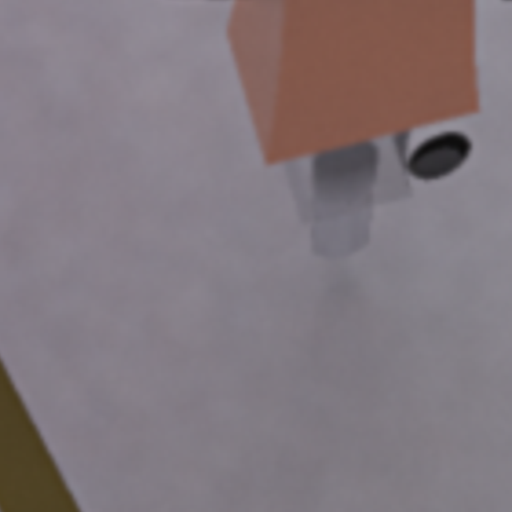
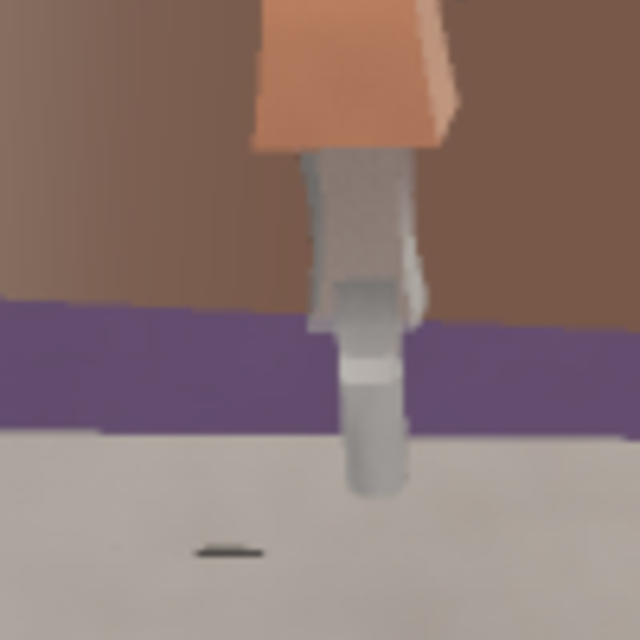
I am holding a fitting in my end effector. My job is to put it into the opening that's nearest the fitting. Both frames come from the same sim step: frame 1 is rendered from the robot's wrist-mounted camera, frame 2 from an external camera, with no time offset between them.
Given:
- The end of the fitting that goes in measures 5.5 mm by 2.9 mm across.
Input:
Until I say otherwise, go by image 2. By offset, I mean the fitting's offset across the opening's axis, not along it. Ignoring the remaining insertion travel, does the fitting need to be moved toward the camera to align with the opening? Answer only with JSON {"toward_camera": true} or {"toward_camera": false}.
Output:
{"toward_camera": true}

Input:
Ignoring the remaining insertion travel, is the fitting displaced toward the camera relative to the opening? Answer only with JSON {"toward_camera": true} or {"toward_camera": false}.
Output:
{"toward_camera": false}

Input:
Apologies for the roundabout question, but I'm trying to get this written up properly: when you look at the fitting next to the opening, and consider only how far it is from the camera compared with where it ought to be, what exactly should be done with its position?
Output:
Move it closer to the camera

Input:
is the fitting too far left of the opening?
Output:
no

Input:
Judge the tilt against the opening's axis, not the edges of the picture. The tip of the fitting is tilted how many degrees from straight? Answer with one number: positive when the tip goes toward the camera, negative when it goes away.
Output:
-11.2°

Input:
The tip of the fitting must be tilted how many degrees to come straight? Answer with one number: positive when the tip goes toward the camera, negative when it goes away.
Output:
+11.2°

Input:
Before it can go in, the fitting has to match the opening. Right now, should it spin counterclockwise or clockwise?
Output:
counterclockwise

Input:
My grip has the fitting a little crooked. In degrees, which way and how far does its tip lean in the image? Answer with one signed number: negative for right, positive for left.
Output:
-5.8°
